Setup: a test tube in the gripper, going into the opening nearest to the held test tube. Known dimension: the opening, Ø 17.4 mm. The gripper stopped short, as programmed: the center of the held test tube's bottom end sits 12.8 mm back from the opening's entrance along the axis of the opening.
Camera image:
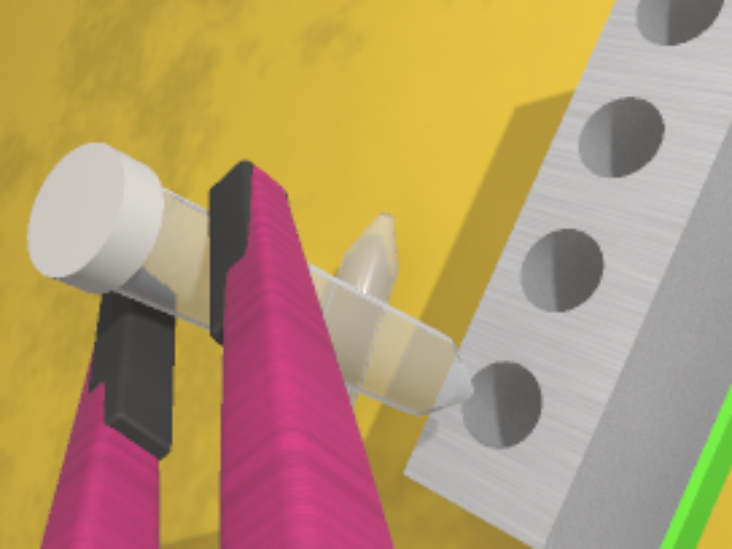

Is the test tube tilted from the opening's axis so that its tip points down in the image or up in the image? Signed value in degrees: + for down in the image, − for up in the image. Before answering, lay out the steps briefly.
Tip at (463,391)
50 mm back along its center line: (300,314)
If it were straight, that would be at (299,315)
The difference has a component of 1.1 px up in the image
At about 6.31 px/mm, that's 1.1 / 6.31 = 0.2 mm
Its rear end leans asin(0.2 / 50) = 0° that way
=> 0
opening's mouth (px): (500,404)
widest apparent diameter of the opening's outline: 89 px
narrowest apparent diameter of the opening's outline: 78 px
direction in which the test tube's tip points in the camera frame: [0.67, 0.35, 0.66]
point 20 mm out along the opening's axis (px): (446,379)
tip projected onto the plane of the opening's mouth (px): (498,406)
